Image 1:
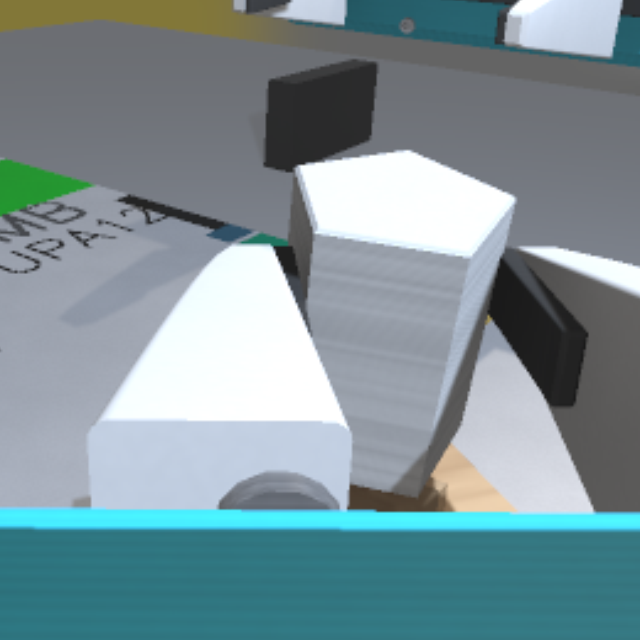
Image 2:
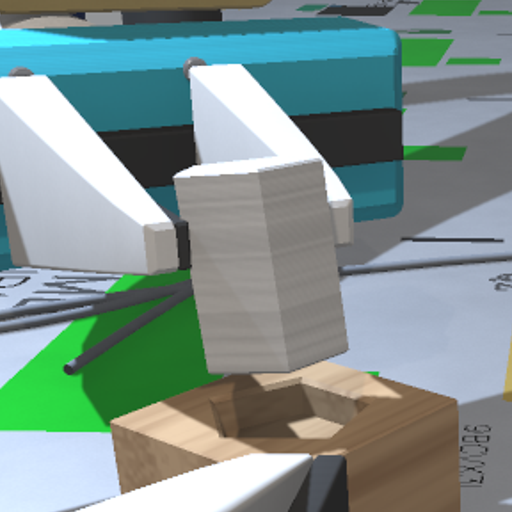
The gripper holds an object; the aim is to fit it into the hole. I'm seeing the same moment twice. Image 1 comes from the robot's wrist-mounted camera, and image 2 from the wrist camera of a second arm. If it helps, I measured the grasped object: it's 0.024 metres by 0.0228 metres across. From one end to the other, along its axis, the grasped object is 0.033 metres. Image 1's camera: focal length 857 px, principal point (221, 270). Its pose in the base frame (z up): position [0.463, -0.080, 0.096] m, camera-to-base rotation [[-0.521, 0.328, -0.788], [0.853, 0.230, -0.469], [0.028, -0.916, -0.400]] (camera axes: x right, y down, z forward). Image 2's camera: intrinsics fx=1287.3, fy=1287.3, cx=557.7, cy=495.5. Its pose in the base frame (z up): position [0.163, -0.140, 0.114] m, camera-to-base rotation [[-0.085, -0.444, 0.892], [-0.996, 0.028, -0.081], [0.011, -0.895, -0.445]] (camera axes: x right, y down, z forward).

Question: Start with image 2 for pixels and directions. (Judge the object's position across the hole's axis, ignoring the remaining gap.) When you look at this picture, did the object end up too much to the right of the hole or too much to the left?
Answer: left
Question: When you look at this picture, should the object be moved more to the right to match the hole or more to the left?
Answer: right
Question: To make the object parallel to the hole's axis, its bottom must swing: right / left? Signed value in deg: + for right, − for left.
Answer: -4
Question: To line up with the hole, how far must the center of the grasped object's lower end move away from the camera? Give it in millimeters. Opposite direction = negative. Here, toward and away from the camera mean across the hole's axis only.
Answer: 2.7
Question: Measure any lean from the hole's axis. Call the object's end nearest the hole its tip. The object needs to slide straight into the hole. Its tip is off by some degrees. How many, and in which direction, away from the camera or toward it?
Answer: 8 degrees, toward the camera.
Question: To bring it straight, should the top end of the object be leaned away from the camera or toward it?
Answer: Lean it 8 degrees toward the camera.
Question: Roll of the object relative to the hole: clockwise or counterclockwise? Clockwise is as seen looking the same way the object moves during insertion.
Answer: clockwise
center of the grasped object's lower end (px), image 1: (362, 428)
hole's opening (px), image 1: (339, 506)
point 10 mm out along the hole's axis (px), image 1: (346, 441)
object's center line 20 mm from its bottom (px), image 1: (383, 296)
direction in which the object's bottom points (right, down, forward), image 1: [-0.04, 0.85, 0.53]
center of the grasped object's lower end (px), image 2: (276, 359)
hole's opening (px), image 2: (287, 408)
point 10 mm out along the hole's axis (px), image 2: (282, 355)
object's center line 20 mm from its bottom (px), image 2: (257, 242)
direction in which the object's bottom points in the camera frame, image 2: [0.08, 0.94, 0.34]
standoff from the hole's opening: 10.5 mm
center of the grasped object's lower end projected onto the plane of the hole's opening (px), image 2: (281, 415)
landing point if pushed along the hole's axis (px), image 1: (354, 496)
